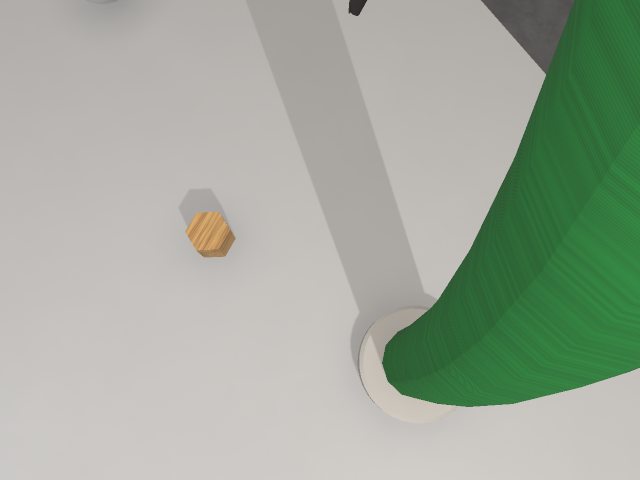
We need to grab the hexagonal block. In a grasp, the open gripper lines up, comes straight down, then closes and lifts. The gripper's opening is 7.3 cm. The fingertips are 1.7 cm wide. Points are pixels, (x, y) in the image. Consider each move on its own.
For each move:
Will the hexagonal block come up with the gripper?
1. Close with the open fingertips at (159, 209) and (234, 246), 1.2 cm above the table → Yes
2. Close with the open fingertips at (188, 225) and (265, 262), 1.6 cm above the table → Yes
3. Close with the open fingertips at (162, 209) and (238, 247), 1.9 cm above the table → Yes
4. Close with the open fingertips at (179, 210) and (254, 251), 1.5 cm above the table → Yes
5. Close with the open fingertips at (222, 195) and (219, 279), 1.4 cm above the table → Yes
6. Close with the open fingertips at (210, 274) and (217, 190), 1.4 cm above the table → Yes
